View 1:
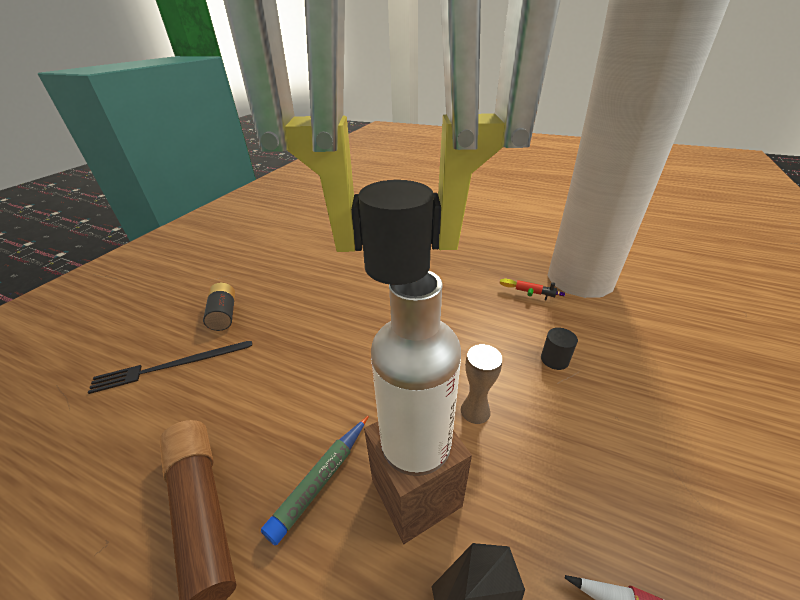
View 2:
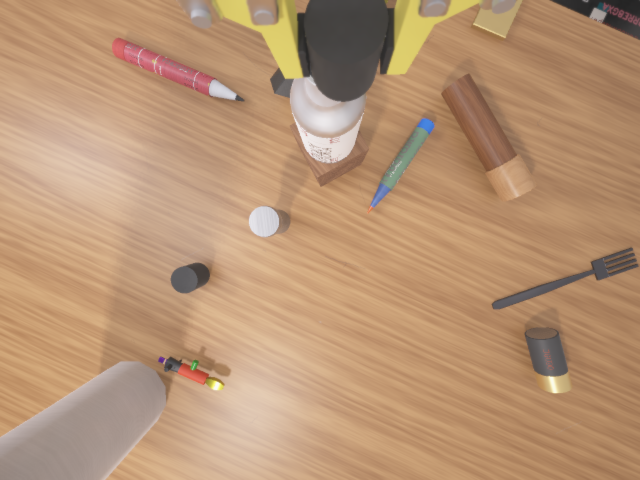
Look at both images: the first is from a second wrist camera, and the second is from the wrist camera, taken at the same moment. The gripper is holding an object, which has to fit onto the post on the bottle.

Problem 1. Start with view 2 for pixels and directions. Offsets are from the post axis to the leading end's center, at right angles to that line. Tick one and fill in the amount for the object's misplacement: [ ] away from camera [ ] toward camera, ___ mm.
Toward camera, 4.9 mm
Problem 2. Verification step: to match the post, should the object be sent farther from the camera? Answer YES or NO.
YES
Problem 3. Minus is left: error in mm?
6.7 mm
